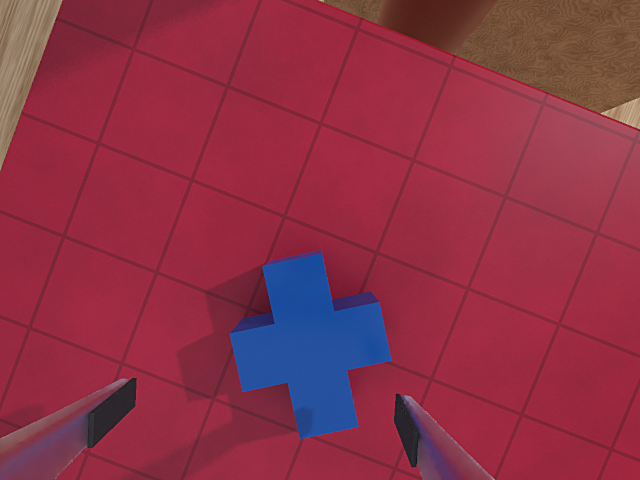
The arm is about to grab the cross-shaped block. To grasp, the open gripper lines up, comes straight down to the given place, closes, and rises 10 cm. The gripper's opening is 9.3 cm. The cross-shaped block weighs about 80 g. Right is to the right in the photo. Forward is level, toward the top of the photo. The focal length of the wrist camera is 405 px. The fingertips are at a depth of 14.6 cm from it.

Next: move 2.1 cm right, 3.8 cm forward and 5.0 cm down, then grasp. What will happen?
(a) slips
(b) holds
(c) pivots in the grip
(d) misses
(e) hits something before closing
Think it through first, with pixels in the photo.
Open fingertips: (226, 271) and (419, 283)
Their height above the table: 0.9 cm
Way in: clear.
The fingers overlap it by 2.0 cm from their tips.
Width at the pads: 2.7 cm
Once gripped, the pads press on it about 5° from head-on.
Weight: about 80 g
Center of mass: (311, 338), 2.9 cm horizontally from the middle of where it's gripped
The pads can hold that.
Answer: b
